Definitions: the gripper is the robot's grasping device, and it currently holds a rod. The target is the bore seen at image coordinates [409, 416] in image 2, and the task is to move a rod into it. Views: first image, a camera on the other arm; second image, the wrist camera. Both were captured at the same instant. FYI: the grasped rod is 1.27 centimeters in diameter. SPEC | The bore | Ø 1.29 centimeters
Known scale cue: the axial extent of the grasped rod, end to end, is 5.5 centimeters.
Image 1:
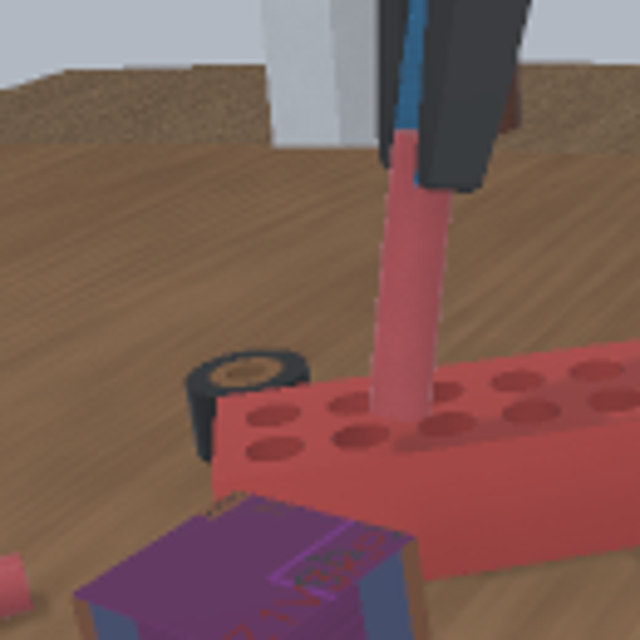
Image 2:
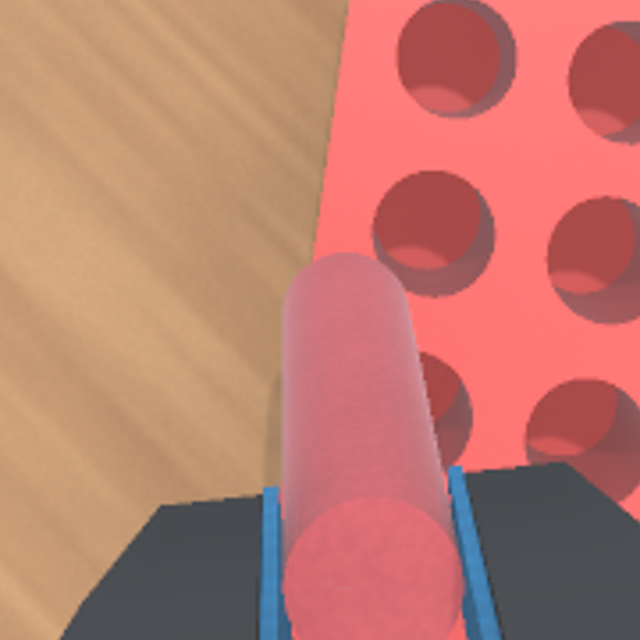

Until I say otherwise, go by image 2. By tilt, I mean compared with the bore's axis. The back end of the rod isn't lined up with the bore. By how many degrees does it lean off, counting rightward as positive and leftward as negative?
+3°
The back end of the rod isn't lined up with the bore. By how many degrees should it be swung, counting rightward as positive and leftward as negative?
-3°
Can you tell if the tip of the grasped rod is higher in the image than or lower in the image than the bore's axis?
Higher
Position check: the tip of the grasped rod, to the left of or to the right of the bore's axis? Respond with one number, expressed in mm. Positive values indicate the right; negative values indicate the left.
-6
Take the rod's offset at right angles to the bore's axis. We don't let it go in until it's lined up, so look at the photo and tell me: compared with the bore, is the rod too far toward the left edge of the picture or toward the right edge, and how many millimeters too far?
Toward the left edge, 6 mm
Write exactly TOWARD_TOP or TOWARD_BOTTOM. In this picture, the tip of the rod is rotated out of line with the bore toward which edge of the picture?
TOWARD_TOP
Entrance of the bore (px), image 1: (446, 424)
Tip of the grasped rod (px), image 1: (399, 410)
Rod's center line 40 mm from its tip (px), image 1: (417, 213)
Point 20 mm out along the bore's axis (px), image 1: (437, 333)
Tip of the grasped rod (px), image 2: (345, 315)
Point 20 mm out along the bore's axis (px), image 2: (414, 456)
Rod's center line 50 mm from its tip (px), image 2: (369, 550)
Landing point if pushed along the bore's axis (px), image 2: (346, 305)
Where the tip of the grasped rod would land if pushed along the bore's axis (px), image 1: (404, 445)
